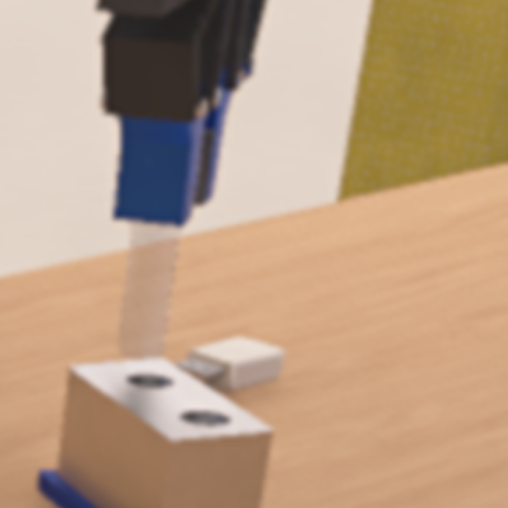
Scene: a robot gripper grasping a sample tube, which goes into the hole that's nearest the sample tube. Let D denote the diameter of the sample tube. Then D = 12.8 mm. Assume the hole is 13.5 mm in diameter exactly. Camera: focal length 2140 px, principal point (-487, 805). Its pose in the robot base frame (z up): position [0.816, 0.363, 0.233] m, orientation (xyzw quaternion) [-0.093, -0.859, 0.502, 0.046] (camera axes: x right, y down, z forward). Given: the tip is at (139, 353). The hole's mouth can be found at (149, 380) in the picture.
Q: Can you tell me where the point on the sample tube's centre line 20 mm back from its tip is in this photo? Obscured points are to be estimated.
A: (148, 282)
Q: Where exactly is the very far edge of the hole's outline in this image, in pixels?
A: (150, 373)
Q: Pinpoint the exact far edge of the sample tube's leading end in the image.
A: (140, 347)
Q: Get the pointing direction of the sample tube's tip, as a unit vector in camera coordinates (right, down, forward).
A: [0.01, 0.87, 0.49]
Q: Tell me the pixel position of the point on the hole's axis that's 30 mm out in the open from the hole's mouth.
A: (164, 274)
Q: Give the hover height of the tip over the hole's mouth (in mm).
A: 7.4 mm
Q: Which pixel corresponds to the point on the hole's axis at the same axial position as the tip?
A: (153, 355)
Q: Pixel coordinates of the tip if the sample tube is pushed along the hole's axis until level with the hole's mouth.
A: (136, 379)
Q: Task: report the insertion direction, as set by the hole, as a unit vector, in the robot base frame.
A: [0.00, 0.00, -1.00]
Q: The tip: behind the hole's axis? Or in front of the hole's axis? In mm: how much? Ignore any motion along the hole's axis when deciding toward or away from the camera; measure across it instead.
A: Unclear from this view: somewhere between 5.0 mm in front and 8.0 mm behind. A closer look or another angle would help.
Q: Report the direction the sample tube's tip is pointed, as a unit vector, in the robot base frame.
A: [0.00, 0.00, -1.00]
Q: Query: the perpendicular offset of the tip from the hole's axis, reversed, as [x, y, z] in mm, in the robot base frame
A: [-3.0, 2.4, 0.0]
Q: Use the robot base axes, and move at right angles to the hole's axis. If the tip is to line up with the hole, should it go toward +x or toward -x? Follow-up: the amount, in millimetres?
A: -x, 3.0 mm
